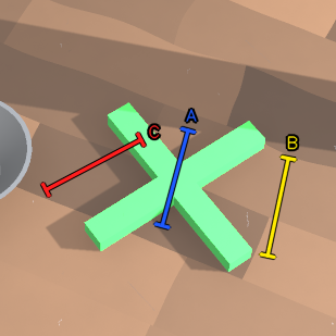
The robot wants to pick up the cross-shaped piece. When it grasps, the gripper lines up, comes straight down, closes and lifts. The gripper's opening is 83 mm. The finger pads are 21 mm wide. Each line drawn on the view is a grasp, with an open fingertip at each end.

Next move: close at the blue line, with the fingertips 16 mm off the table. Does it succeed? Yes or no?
No
